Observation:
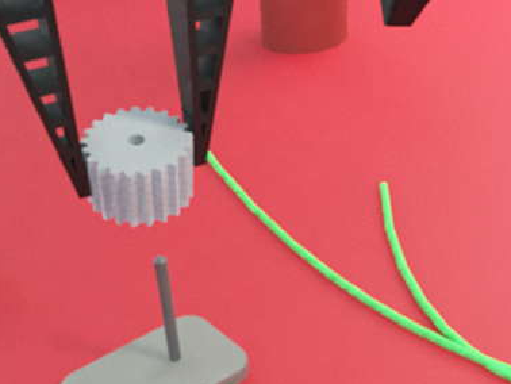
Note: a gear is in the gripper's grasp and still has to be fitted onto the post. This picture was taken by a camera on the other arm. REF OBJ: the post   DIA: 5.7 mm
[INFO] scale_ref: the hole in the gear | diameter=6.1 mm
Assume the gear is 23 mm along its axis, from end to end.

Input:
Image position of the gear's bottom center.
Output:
(140, 190)

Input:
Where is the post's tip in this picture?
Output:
(159, 257)

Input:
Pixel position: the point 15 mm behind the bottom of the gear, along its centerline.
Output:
(138, 158)

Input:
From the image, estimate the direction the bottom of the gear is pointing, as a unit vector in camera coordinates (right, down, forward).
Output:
[0.03, 0.64, 0.77]

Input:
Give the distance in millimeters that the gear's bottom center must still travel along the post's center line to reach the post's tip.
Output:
37.2 mm

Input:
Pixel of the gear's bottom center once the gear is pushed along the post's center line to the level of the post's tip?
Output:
(153, 271)

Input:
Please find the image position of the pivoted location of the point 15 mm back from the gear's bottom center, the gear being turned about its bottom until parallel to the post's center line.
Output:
(134, 154)

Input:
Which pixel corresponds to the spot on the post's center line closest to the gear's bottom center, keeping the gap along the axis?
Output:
(147, 178)

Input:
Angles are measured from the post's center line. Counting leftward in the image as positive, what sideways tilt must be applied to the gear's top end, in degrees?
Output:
4°

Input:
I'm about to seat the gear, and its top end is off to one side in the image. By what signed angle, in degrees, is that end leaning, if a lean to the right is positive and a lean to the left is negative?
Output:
4°

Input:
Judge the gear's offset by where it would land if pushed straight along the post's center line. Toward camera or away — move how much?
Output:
9.1 mm away from the camera.

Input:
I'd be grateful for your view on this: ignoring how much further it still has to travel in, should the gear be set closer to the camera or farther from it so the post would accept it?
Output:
farther

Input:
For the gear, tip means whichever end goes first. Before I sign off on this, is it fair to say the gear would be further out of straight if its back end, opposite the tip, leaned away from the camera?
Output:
No
